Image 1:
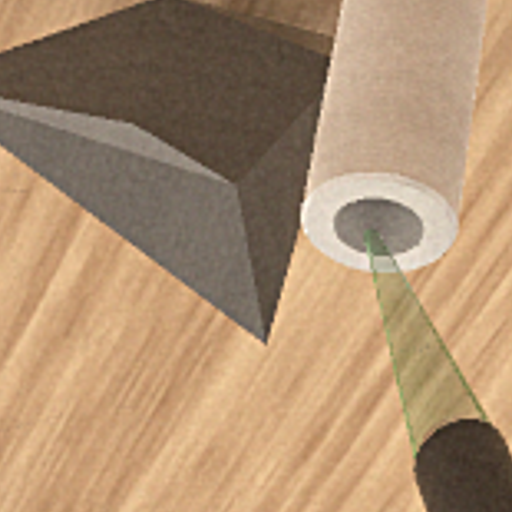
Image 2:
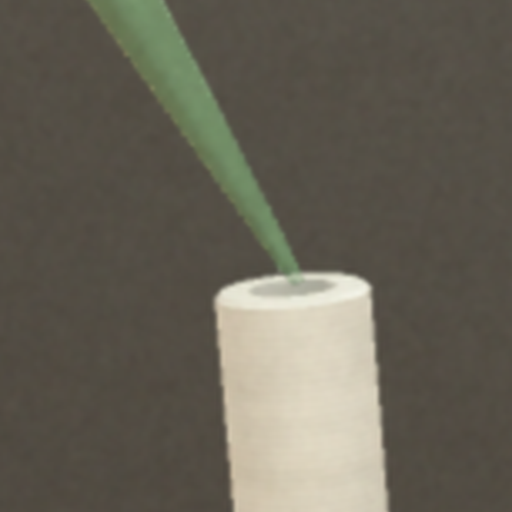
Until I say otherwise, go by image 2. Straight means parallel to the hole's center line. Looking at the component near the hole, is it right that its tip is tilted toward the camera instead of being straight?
Yes

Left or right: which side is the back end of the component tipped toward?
Left
